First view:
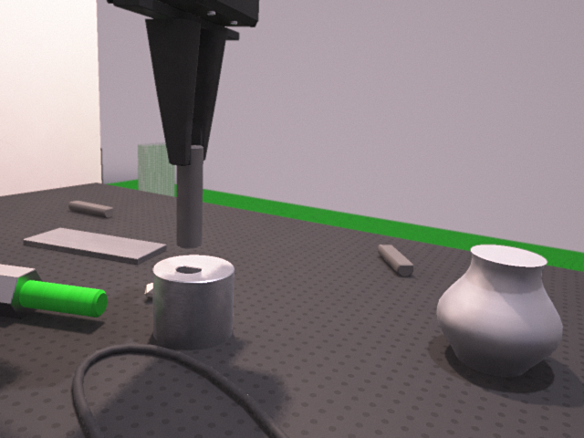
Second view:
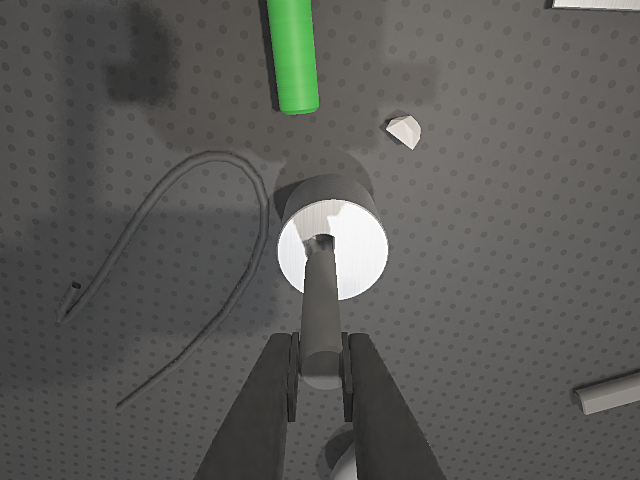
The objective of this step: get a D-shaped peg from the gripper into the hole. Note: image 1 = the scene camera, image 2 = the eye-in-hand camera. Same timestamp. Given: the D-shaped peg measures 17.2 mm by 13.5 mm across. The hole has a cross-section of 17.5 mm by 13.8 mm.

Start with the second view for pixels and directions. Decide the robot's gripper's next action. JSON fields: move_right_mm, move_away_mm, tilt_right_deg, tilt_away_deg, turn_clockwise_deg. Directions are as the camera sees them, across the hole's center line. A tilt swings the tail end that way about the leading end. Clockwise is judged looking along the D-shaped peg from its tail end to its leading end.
{"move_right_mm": -0.1, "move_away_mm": 0.0, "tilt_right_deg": 0, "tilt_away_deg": 0, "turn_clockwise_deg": 0}
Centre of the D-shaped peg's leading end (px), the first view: (189, 245)
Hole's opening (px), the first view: (188, 269)
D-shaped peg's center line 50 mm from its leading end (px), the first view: (189, 172)
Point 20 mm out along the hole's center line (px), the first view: (189, 241)
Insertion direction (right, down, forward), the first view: [-0.06, 0.97, 0.23]
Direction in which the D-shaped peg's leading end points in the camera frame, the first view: [-0.05, 0.97, 0.24]
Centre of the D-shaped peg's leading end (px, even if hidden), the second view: (324, 266)
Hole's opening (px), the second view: (323, 250)
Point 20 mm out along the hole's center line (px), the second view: (323, 269)
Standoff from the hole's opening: 16.9 mm
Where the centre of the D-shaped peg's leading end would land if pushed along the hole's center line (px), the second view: (323, 250)
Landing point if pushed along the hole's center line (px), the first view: (188, 268)
